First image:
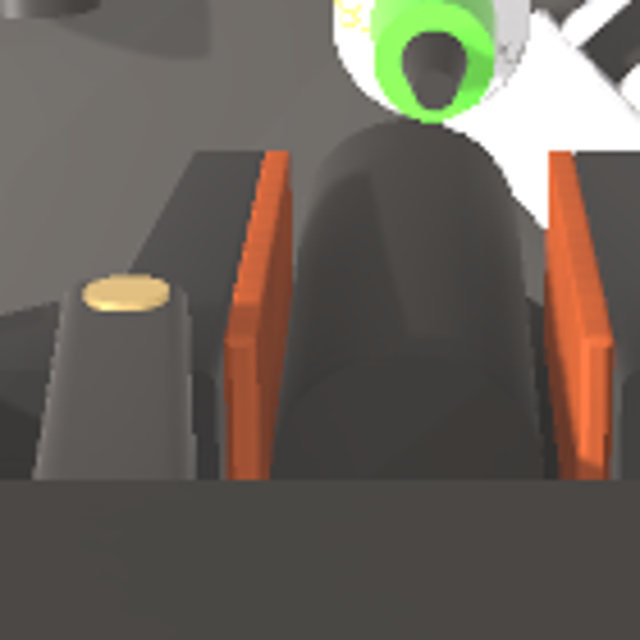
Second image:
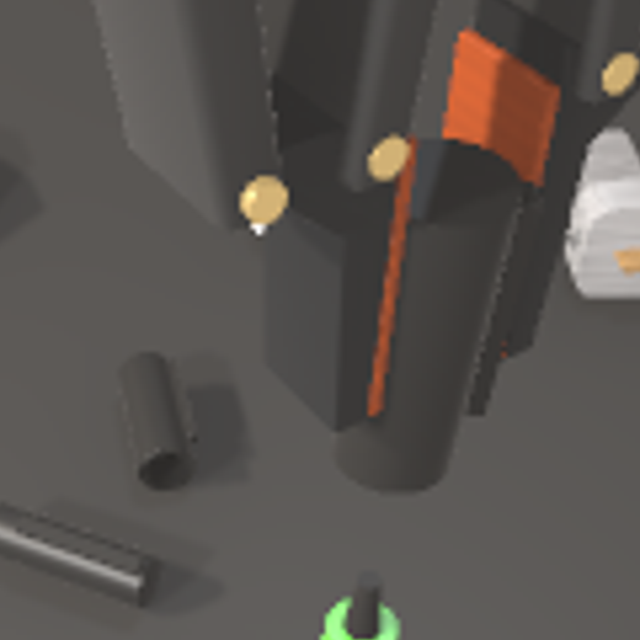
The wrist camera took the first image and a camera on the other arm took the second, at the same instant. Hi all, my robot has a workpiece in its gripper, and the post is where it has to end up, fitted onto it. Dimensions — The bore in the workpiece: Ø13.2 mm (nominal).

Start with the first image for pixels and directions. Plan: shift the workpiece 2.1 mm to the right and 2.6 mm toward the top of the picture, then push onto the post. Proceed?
No. Tilt the workpiece's rear end 4 degrees toward the top of the picture, pivoting on its leading end. Then make that move, and guide it straight on.
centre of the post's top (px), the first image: [434, 91]
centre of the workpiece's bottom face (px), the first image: [409, 219]
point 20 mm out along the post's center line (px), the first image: [436, 152]
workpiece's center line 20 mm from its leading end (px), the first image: [408, 322]
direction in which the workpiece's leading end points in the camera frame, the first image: [0.00, -0.37, 0.93]
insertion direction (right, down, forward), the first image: [0.00, -0.31, 0.95]
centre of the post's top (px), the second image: [369, 579]
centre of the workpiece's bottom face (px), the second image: [390, 450]
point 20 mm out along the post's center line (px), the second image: [383, 485]
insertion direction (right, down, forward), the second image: [0.00, 0.67, 0.74]
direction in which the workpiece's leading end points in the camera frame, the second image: [-0.03, 0.63, 0.78]
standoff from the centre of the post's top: 30.0 mm
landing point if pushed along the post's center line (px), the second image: [368, 595]
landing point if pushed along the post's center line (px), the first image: [411, 119]
